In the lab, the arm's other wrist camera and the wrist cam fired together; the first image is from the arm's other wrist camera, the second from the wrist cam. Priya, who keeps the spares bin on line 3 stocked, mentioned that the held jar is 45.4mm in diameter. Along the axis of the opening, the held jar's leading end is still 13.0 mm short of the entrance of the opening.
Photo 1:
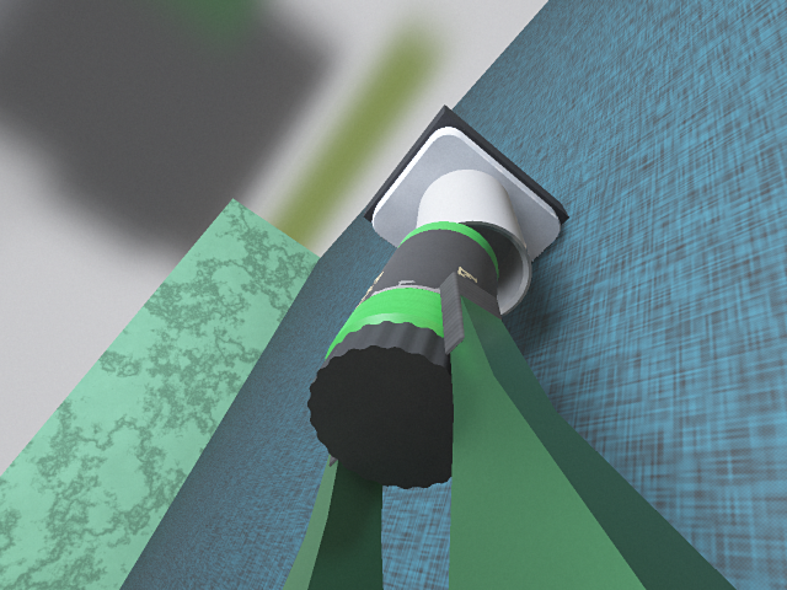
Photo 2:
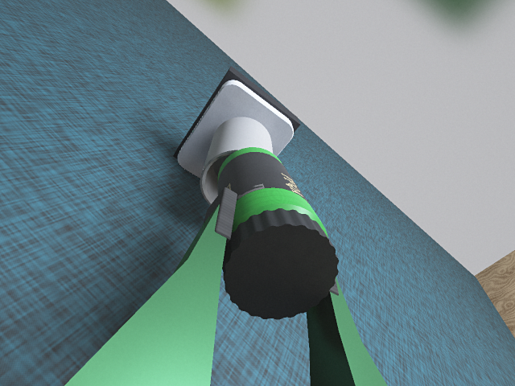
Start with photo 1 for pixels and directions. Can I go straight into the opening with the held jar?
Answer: No. Swing the held jar's rear end 7° to the right and 8° away from the viewer, pivoting on its leading end. Shift the held jar 11 mm to the right and 11 mm away from the viewer. Then slide it straight in.
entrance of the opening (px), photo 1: [470, 276]
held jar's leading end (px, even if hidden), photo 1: [445, 270]
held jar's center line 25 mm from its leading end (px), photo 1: [436, 294]
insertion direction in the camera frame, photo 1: [0.09, -0.53, 0.84]
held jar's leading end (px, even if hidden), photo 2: [251, 179]
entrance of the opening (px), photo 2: [238, 185]
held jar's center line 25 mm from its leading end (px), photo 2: [256, 194]
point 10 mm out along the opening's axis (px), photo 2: [237, 192]
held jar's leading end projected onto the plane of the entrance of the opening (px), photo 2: [251, 170]
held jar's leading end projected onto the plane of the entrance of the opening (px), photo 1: [445, 257]
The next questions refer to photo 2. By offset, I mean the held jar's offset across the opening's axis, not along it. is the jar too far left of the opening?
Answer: no
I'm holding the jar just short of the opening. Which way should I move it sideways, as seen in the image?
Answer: Left.
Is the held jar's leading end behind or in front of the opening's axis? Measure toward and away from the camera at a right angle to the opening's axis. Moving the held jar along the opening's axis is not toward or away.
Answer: in front
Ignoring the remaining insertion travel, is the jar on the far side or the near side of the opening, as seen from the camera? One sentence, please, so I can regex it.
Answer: It is on the near side.
